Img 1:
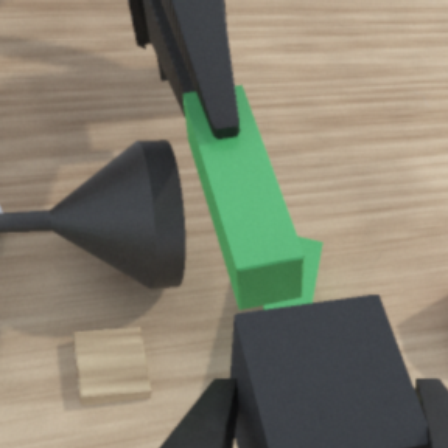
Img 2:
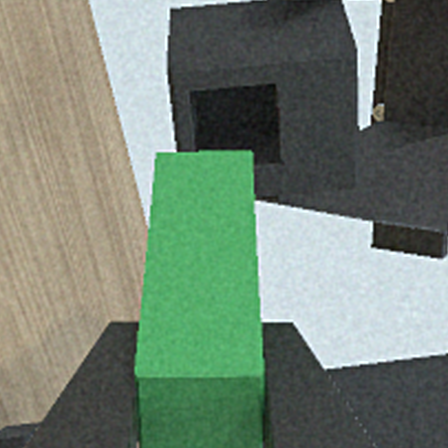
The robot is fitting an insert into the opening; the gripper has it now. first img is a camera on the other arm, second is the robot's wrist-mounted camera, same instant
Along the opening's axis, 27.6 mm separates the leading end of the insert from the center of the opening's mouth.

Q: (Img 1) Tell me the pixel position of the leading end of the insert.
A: [271, 284]
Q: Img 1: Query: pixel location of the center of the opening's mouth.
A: [299, 364]
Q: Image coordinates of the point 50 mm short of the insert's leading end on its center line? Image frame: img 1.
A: [225, 146]
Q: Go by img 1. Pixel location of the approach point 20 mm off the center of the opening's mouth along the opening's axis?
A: [278, 294]
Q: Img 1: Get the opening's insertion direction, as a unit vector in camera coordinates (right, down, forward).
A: [0.26, 0.84, -0.48]
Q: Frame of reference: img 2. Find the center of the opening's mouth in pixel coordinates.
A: [235, 128]
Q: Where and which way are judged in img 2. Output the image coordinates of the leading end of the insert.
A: [204, 192]
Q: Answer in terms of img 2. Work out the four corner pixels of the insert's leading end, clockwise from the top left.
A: [158, 153], [249, 152], [248, 230], [162, 231]
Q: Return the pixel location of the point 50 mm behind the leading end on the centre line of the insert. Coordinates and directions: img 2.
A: [201, 360]
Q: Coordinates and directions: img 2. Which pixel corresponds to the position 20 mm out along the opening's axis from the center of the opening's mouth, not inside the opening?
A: [238, 173]
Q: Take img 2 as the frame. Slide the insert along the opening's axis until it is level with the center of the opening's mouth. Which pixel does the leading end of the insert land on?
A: [204, 129]
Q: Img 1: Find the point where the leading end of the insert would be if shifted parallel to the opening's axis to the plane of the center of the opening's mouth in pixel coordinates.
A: [298, 378]
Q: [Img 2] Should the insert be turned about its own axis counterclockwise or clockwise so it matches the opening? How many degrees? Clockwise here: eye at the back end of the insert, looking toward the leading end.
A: Counterclockwise, 4°
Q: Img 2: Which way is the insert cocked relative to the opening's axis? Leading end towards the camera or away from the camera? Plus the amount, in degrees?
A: Towards, 1°
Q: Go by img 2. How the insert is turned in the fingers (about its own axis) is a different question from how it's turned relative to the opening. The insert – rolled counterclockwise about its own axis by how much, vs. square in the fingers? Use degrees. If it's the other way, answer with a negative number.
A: 1
